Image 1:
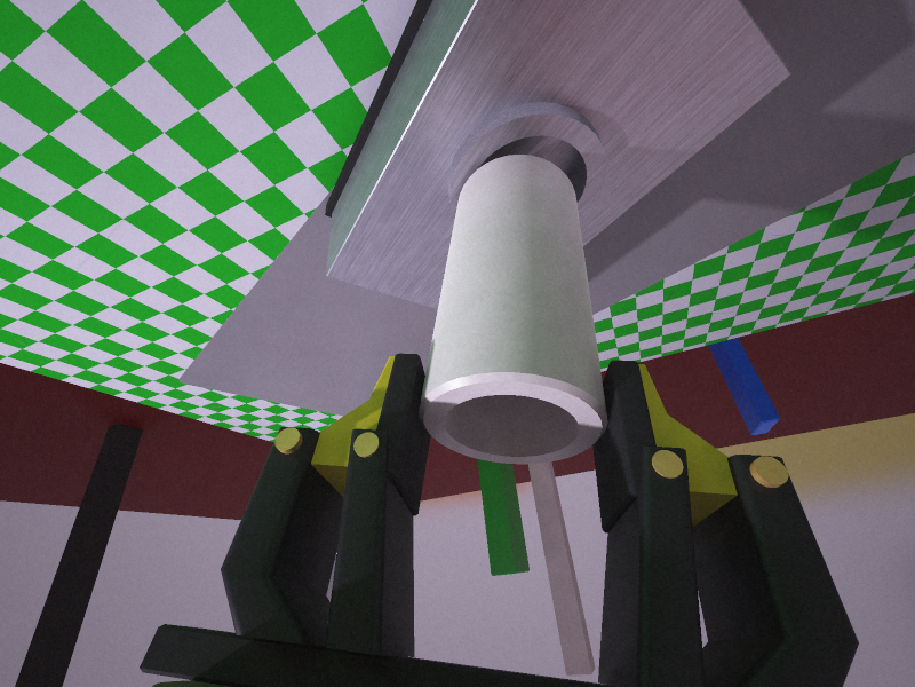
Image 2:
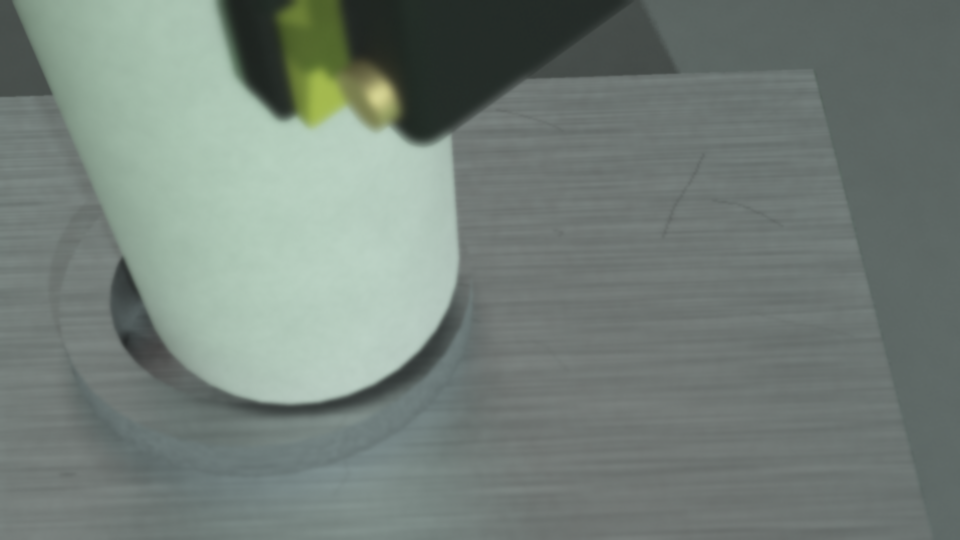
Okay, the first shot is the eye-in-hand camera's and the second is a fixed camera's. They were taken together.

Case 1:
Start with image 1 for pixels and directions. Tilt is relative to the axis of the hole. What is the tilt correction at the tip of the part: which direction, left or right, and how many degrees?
Left, 8°
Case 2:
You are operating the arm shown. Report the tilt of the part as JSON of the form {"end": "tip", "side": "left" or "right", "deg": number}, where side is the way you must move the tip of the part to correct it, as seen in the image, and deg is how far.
{"end": "tip", "side": "left", "deg": 8}
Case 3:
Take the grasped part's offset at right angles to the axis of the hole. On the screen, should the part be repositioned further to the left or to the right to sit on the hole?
It should be repositioned further to the right.
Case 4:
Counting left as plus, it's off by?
5 mm
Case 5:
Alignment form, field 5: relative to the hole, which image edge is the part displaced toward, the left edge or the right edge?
Left edge
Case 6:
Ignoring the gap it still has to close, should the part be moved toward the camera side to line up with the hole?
Yes
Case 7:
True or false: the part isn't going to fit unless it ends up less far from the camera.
True
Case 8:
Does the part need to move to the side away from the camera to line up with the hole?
No
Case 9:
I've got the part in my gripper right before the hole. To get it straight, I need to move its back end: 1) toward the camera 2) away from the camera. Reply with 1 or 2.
2
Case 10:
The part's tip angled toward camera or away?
away
